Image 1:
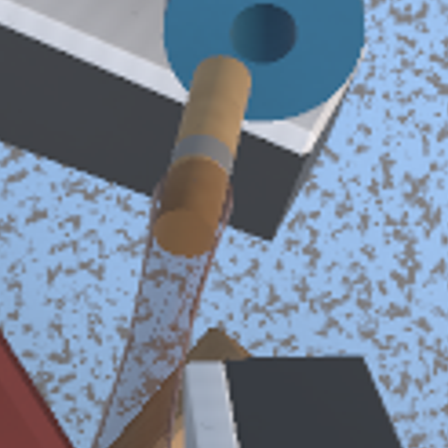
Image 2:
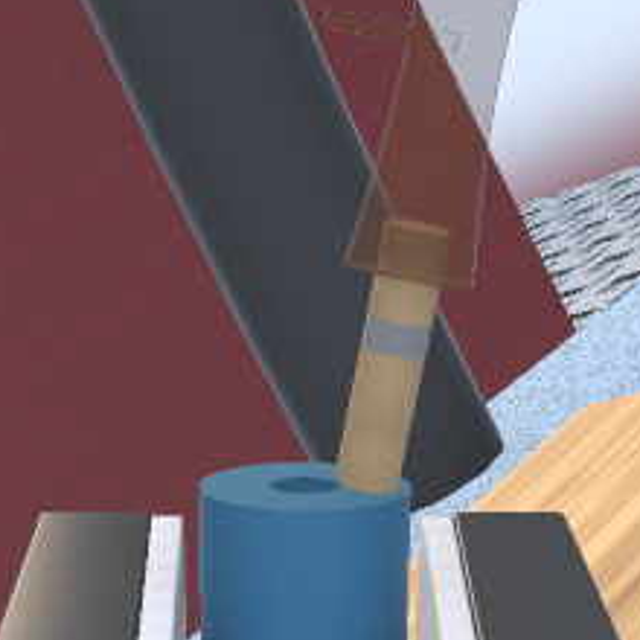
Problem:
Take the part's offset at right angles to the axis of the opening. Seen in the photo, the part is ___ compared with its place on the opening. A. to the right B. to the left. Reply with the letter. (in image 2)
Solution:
A

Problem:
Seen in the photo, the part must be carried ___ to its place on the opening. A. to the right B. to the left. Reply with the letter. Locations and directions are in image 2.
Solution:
B

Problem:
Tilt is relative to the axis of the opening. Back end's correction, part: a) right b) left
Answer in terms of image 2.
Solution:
b

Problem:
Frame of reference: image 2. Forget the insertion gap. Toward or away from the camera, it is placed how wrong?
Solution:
Too much toward the camera

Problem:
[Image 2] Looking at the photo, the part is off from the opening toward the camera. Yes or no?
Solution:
Yes

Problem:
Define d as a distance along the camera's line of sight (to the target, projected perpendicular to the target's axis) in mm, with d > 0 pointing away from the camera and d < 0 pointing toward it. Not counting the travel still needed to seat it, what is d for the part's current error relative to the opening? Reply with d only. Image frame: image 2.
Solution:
-1.5

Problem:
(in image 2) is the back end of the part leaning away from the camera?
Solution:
no

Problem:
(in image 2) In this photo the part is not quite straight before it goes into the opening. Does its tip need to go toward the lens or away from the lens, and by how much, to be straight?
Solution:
Toward the lens, 4°

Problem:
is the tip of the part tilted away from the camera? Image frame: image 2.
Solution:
yes
